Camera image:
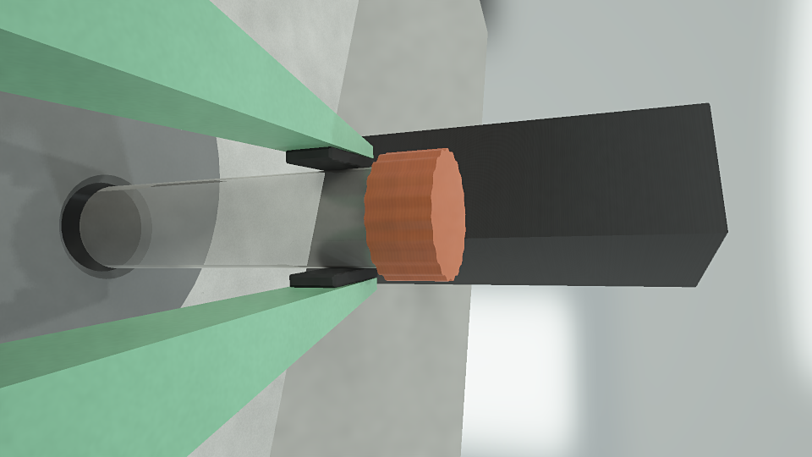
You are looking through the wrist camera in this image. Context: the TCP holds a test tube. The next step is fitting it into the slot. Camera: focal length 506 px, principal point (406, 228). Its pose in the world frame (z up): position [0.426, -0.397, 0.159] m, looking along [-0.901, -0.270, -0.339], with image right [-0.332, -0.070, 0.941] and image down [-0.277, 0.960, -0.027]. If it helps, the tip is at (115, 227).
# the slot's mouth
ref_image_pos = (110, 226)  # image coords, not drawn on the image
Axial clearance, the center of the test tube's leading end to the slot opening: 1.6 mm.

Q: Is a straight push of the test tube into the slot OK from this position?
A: Yes. It's lined up and straight, so guide it straight in.

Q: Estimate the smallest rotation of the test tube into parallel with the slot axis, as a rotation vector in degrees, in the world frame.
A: [0, 0, 0]

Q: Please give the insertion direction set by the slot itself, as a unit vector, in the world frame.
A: [0.00, 0.00, -1.00]
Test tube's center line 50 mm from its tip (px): (292, 220)
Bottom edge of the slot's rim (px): (112, 271)
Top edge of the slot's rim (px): (107, 182)
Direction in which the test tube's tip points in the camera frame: [-0.94, 0.03, 0.34]
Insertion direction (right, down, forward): [-0.94, 0.03, 0.34]
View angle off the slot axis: 40°
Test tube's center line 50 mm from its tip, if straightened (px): (292, 220)
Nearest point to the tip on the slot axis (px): (114, 226)
